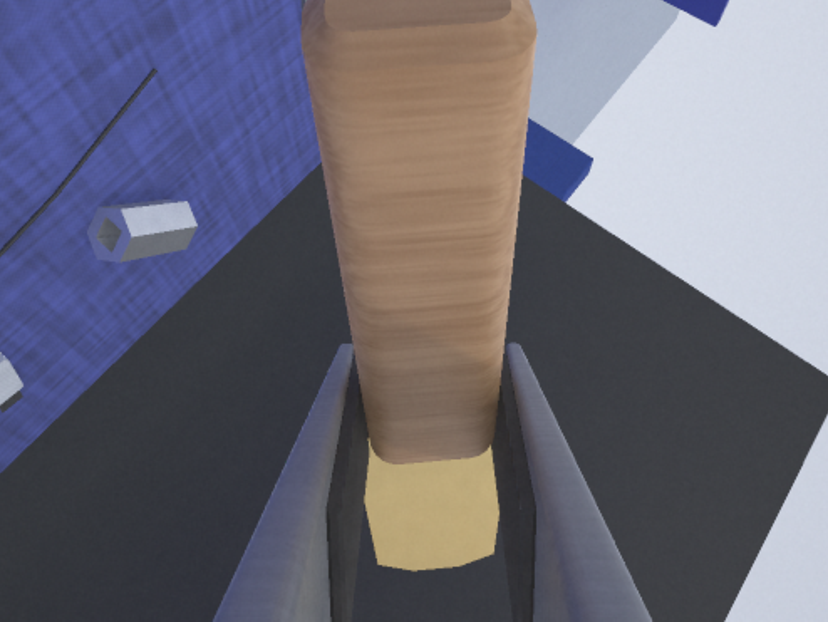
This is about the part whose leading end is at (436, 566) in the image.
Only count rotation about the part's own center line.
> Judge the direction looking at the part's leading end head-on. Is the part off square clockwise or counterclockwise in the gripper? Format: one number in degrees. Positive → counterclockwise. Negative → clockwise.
-5
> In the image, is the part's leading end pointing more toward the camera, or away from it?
Away
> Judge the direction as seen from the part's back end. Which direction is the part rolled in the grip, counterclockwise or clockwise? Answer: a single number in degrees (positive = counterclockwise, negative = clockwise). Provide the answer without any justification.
5
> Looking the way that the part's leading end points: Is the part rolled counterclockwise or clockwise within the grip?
Counterclockwise
